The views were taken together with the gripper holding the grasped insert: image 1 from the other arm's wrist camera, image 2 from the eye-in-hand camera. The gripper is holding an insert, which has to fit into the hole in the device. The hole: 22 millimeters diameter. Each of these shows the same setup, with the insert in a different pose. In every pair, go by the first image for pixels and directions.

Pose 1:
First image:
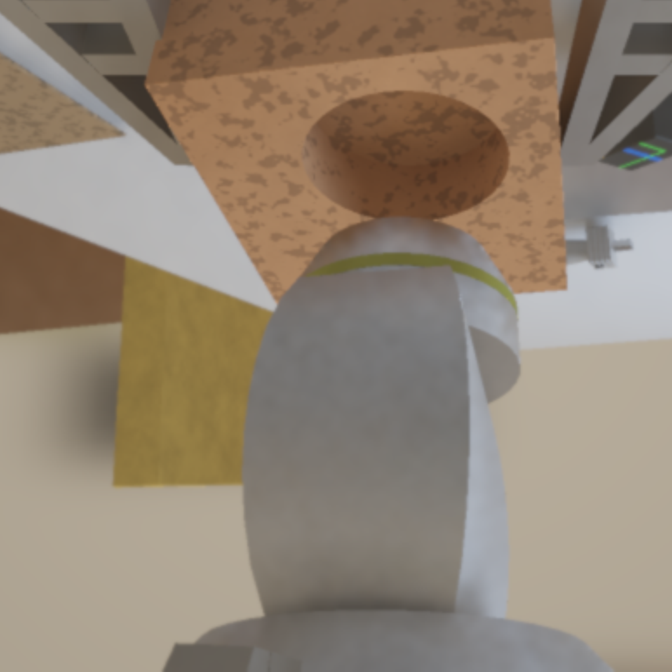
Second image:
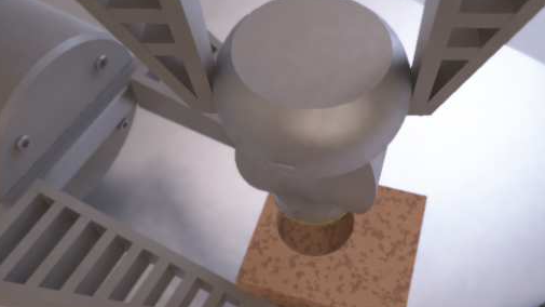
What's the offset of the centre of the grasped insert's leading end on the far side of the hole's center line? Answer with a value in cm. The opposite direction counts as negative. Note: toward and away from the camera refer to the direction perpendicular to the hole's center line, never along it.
0.0
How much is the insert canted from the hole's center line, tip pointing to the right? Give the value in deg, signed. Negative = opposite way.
0.0
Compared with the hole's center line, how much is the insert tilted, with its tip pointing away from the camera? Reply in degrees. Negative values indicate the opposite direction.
0.0
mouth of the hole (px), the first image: [405, 162]
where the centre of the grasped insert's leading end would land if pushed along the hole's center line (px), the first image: [405, 162]

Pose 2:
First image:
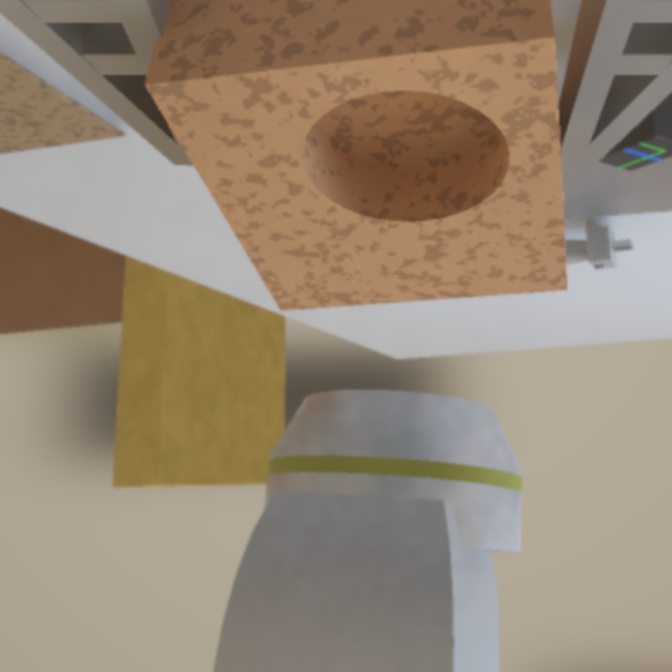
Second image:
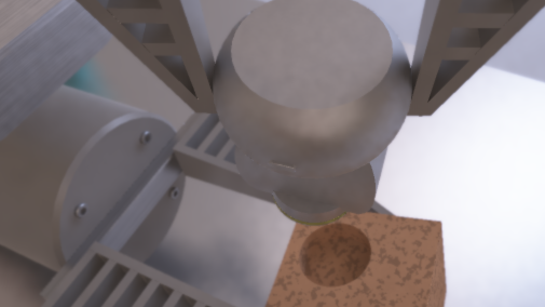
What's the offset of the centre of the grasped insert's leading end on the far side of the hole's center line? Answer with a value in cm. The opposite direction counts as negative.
0.0
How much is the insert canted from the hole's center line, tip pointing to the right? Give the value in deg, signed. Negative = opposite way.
2.5
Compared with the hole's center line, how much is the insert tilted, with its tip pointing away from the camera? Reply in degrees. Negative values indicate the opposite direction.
-14.3
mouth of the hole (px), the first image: [405, 162]
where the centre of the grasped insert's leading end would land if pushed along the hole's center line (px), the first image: [405, 161]

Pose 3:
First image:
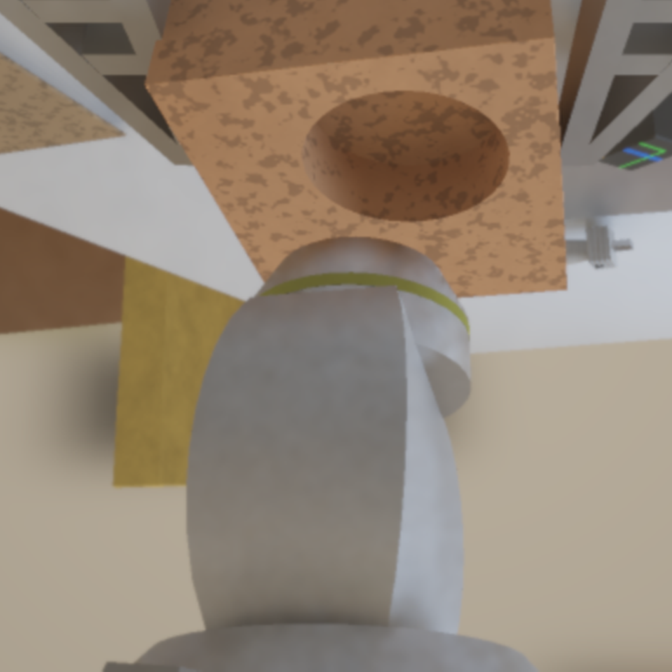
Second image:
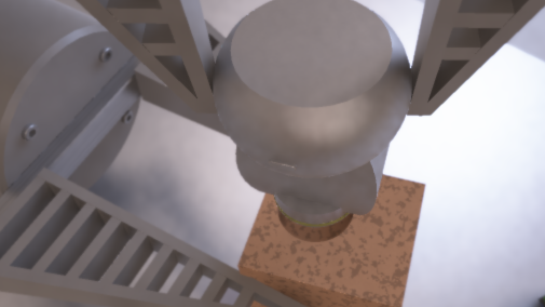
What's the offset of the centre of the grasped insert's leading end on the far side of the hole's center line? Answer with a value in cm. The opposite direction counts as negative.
0.3
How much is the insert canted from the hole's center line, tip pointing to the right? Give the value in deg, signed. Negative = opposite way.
-0.2
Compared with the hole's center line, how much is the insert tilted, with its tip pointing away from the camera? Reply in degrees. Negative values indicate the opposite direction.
0.5
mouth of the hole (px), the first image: [405, 162]
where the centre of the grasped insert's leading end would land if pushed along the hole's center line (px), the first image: [365, 176]
